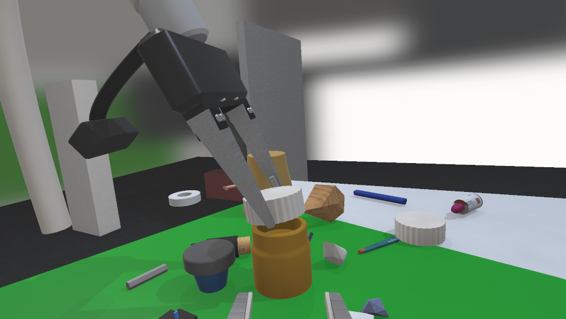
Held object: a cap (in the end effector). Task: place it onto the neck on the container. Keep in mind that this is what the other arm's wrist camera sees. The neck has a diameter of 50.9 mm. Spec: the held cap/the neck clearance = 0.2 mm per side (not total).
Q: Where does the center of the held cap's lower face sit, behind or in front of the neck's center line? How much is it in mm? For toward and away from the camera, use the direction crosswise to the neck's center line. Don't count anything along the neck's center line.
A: Hard to tell from this view: somewhere between 0 mm and 11 mm behind. I'd look again from closer, or from another side.
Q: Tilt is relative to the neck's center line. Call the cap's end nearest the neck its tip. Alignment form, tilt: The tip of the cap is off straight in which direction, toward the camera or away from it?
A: The tip is off straight by 5° toward the camera.
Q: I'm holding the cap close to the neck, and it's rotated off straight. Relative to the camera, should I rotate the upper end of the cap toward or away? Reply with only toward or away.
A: toward
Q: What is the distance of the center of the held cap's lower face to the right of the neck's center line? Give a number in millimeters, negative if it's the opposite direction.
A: -2
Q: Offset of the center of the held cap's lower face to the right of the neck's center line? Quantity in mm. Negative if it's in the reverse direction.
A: -2
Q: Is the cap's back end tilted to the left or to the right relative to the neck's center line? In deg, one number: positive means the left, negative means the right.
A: 6
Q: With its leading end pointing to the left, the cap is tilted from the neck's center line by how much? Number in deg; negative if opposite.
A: -6
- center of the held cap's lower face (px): (276, 215)
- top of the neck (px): (279, 224)
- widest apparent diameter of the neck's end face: 53 px
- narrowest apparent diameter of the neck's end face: 21 px
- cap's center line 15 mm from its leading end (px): (273, 199)
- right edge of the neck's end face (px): (305, 222)
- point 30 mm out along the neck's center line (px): (276, 192)
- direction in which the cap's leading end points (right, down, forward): [0.18, 0.98, 0.10]
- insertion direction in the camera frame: [0.07, 0.98, 0.18]
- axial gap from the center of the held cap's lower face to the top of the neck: 7 mm
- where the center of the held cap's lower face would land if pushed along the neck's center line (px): (276, 222)
